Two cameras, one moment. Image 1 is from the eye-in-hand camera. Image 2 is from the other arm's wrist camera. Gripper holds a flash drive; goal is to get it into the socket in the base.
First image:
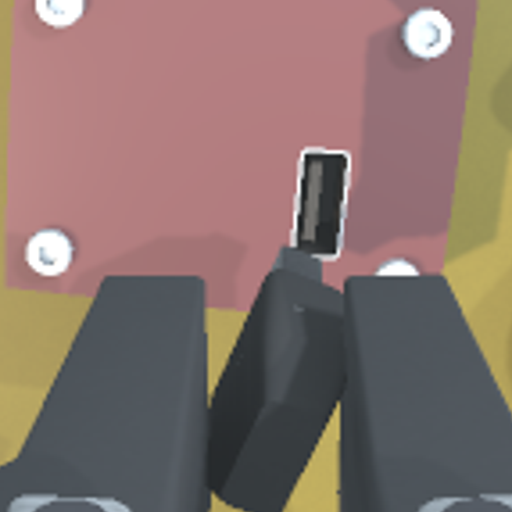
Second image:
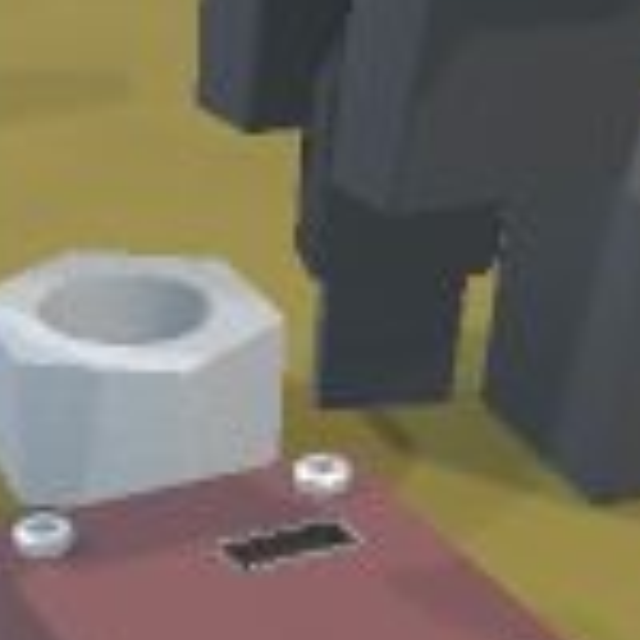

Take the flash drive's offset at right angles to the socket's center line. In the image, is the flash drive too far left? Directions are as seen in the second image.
No
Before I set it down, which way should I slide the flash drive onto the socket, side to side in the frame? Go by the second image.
Left
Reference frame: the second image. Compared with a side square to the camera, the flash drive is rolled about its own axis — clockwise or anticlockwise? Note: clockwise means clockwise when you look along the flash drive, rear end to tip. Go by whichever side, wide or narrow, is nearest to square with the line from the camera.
Anticlockwise
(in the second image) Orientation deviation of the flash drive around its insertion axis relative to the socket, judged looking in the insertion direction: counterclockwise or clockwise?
clockwise
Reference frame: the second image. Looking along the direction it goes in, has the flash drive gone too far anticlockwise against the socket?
No
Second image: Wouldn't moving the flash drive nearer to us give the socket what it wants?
No
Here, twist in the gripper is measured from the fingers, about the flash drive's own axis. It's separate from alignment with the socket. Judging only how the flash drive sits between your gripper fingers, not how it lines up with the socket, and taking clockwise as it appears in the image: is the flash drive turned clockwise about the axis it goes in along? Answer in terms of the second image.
Yes
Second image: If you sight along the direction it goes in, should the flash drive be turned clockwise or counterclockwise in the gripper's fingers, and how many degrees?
Counterclockwise, 22.5 degrees
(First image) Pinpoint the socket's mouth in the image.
[320, 204]
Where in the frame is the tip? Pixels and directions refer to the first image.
[280, 300]
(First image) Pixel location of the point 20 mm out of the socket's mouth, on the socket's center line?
[330, 269]
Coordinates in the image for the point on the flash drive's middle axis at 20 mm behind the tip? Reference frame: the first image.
[275, 388]
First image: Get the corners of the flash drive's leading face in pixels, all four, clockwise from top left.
[282, 243], [322, 258], [278, 354], [239, 340]
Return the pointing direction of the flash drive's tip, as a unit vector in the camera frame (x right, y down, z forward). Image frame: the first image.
[0.05, -0.19, 0.98]
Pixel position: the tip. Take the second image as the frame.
[379, 396]
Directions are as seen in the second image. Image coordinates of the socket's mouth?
[289, 544]
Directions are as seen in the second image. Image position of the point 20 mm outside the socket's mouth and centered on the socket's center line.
[302, 335]
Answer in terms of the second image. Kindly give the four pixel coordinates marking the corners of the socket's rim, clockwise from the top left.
[218, 545], [334, 519], [360, 542], [242, 570]
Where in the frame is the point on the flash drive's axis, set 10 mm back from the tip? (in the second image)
[391, 284]
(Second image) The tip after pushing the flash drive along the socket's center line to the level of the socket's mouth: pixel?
[365, 552]
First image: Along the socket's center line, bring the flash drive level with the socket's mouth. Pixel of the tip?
[278, 248]
